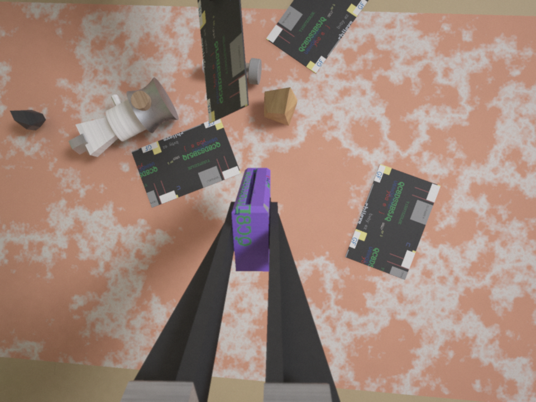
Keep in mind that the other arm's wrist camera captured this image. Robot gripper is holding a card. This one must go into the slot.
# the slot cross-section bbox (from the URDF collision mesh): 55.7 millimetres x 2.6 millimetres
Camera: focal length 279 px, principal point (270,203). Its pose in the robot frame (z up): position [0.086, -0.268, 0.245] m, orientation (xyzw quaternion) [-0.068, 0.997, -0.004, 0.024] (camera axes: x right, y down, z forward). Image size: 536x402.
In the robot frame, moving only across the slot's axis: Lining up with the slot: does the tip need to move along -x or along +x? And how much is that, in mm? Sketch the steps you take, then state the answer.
Move right ≈ 12.9 mm, along [-0.97, -0.19, -0.15]
Move to the far side ≈ -25.9 mm, along [0.22, -0.41, -0.89]
x: 12.9 × -0.97 + -25.9 × 0.22 = -18.2 mm
Answer: 18.2 mm -x
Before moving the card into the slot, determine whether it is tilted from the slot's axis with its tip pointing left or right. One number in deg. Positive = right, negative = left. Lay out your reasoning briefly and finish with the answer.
Tip at (226,115)
50 mm back along its center line: (218,27)
If it were straight, that would be at (219,17)
The difference has a component of 3.0 px left
At about 1.82 px/mm, that's 3.0 / 1.82 = 1.6 mm
Its tail end leans asin(1.6 / 50) = 2° that way, so its tip points right
Answer: 2
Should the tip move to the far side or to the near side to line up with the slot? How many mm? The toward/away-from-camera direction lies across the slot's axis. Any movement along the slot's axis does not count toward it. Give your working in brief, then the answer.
Tip at (226,115), slot at (251,183)
Gap along the axis ≈ 34.6 mm
Pushed straight in, it lands at (230,170)
Its miss has a component of 14.2 px to the far side
Scale that way ≈ 0.55 px/mm
Offset = 14.2 / 0.55 = 25.8 mm
Answer: 25.8 mm to the near side
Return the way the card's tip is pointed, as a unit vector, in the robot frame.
[-0.20, 0.97, -0.14]
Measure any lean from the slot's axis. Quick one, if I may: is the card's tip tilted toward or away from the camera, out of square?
Toward
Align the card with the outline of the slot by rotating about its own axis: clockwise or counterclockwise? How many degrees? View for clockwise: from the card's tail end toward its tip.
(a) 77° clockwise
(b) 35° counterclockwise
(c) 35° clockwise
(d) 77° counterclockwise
c
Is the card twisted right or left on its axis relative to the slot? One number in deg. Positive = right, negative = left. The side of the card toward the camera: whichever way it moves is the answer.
35
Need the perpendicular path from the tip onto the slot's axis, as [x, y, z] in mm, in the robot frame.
[-18.1, 8.2, 21.0]
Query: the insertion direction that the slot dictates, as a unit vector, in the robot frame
[-0.10, 0.89, -0.44]
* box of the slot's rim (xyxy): [244, 168, 256, 204]
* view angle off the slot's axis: 69°
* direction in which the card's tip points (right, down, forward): [0.07, 0.99, 0.12]
